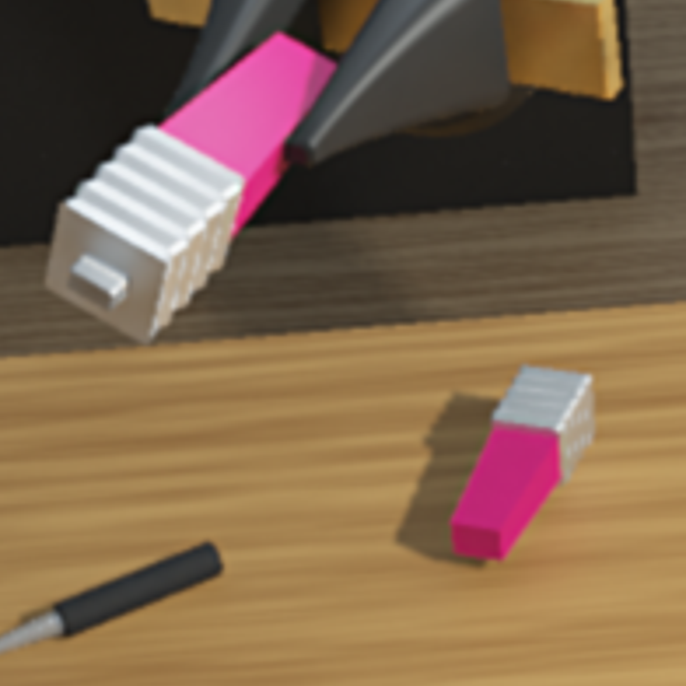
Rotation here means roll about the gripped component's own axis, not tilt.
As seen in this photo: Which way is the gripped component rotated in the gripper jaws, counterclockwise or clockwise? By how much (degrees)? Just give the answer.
22 degrees clockwise
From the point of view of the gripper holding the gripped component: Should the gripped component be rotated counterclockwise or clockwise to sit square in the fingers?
Clockwise
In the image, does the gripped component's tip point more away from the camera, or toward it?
Toward
